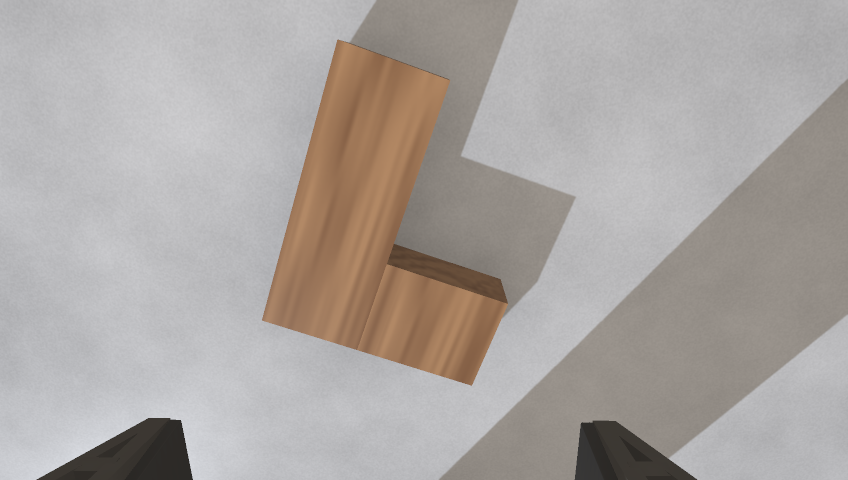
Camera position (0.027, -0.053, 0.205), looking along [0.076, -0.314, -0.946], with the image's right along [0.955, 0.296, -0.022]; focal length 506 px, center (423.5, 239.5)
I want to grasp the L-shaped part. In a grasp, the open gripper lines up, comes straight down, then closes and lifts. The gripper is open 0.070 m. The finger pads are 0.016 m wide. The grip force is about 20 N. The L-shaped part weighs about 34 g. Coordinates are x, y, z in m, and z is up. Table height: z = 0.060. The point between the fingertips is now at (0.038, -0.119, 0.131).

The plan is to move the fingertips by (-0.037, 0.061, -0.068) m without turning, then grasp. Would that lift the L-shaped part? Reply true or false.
true

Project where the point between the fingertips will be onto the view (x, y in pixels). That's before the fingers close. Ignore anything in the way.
(335, 59)

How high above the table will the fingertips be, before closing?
0.003 m
